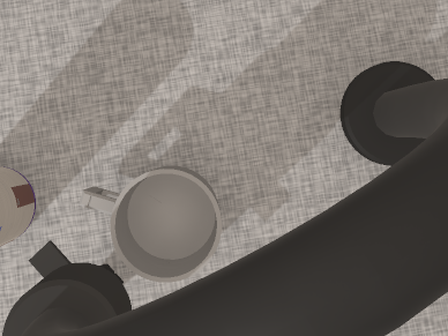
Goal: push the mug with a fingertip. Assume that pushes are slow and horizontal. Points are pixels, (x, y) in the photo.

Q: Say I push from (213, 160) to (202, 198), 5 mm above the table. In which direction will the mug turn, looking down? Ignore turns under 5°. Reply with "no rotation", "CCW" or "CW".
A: CW
